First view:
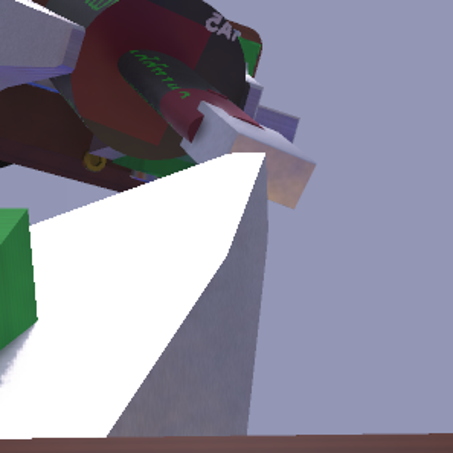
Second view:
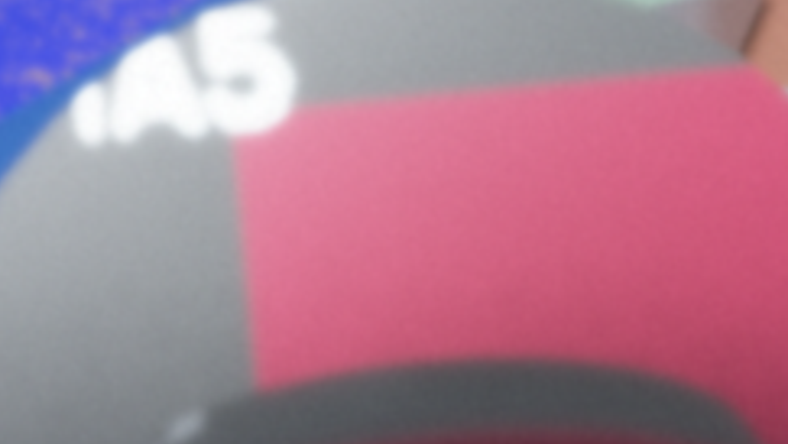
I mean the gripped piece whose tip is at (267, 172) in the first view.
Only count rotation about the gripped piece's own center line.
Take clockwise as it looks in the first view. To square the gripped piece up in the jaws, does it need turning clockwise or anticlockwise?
Anticlockwise

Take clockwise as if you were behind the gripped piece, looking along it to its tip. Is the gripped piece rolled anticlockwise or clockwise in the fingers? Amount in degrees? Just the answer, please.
Anticlockwise, 5°
